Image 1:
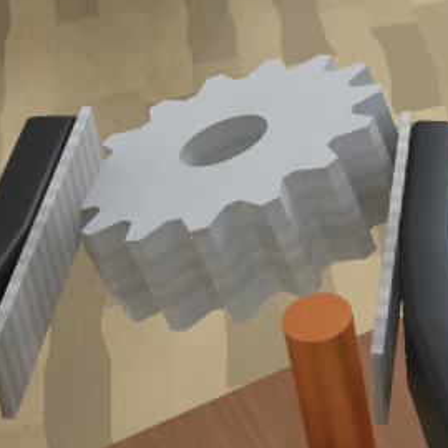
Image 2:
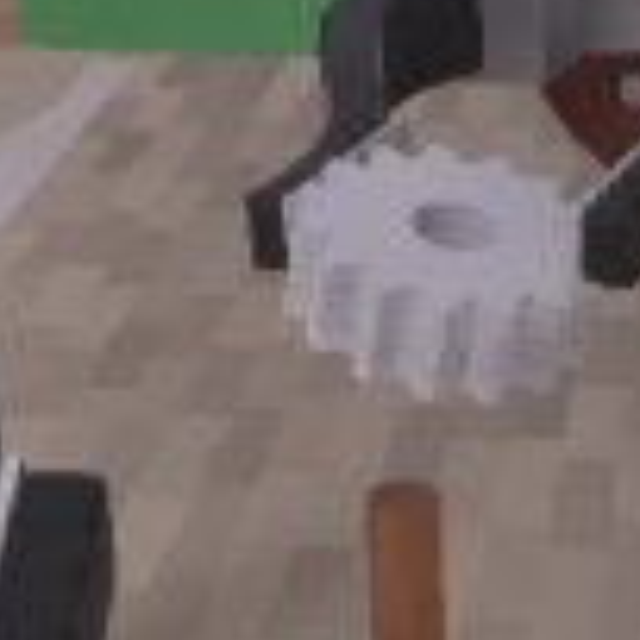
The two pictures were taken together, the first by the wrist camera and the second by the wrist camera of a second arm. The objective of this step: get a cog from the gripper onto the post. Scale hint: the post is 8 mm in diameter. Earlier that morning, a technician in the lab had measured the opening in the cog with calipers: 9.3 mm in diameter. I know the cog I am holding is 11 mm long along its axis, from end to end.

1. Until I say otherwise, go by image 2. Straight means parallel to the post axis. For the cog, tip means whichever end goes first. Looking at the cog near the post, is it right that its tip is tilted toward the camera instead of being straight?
No
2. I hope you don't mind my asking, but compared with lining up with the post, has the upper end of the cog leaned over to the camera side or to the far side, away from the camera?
Camera side
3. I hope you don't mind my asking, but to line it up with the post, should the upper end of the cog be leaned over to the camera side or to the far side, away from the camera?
Far side
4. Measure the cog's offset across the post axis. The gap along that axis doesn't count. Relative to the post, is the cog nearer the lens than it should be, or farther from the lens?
Farther
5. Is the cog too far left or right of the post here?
right
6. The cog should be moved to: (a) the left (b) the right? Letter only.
a
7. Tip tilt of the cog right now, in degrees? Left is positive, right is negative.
+10°
